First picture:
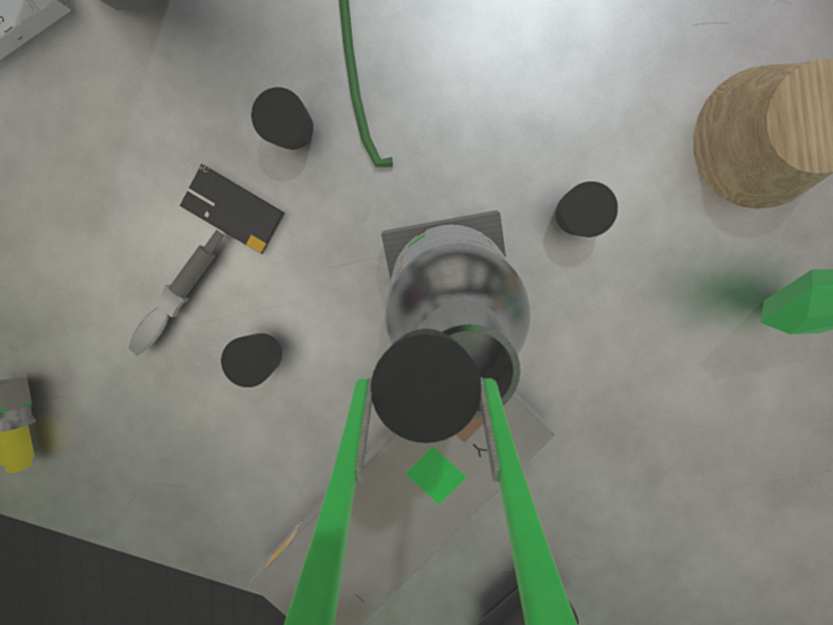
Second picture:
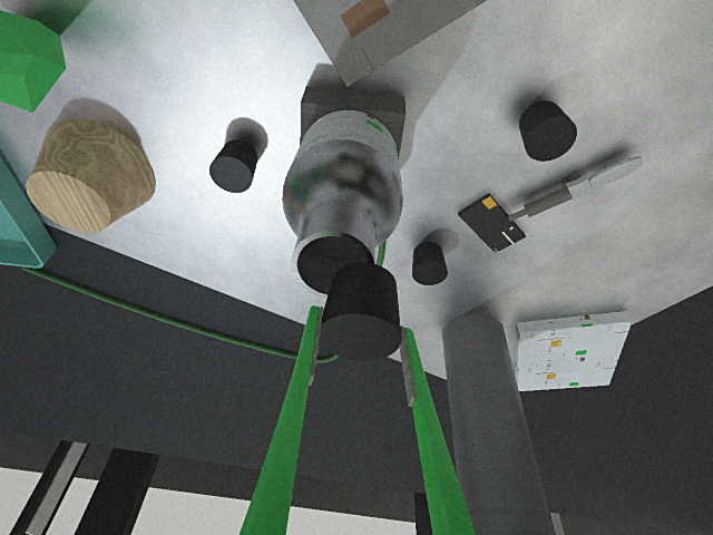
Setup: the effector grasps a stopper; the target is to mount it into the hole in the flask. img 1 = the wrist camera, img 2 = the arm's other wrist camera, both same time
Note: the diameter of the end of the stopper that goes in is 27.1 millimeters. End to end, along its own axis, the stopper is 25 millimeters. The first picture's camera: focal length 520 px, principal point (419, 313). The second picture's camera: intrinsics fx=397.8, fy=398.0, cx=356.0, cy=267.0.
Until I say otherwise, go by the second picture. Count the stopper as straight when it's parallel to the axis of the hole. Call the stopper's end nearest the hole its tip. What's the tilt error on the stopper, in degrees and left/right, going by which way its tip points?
1.8° right
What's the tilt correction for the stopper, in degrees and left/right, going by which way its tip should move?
1.8° left
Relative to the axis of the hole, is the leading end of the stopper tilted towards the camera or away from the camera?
towards
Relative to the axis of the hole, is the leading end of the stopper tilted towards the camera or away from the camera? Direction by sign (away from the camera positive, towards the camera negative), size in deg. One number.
-11.4
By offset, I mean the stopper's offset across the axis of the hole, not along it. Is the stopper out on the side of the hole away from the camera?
Yes
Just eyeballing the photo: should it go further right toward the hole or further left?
It should go further left.
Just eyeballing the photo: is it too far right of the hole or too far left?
It's too far right.
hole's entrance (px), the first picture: (468, 373)
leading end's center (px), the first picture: (426, 368)
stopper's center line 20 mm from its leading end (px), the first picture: (425, 384)
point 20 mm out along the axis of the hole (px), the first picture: (474, 403)
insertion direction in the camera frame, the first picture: [0.01, -0.30, 0.95]
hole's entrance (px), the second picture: (332, 267)
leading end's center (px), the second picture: (364, 284)
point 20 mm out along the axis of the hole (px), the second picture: (327, 301)
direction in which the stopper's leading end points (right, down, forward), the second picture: [0.08, -0.72, 0.68]
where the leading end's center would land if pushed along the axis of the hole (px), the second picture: (364, 280)
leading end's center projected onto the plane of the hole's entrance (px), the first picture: (425, 365)
